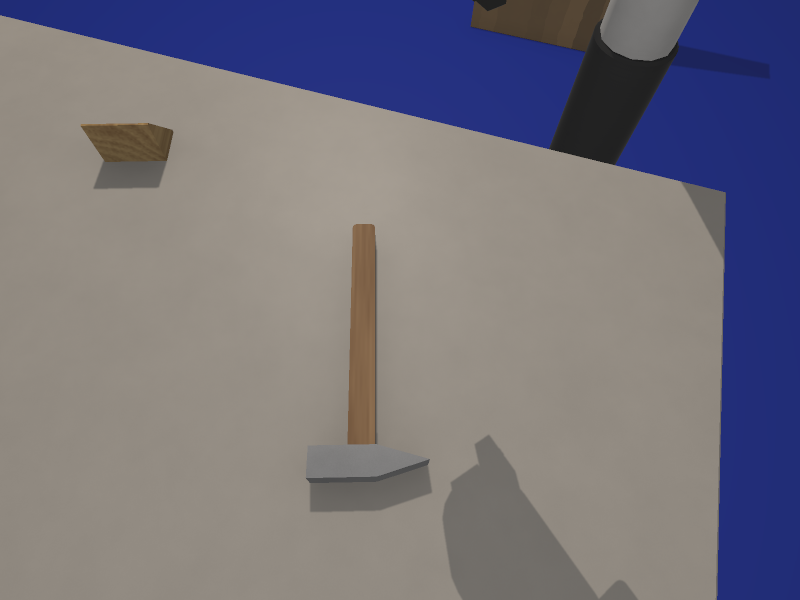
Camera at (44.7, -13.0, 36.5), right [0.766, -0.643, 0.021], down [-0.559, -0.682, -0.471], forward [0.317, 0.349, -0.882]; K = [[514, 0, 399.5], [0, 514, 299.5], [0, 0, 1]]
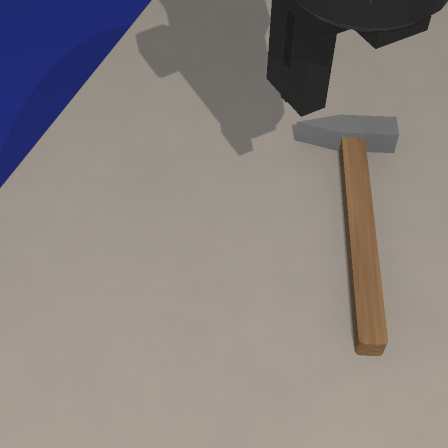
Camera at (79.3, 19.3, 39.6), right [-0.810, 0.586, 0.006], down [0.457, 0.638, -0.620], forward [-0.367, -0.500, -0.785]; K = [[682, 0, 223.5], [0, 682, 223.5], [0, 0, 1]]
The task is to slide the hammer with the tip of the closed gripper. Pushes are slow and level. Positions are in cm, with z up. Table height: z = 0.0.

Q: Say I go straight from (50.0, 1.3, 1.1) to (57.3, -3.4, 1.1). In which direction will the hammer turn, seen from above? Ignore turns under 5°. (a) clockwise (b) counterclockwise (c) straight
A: a
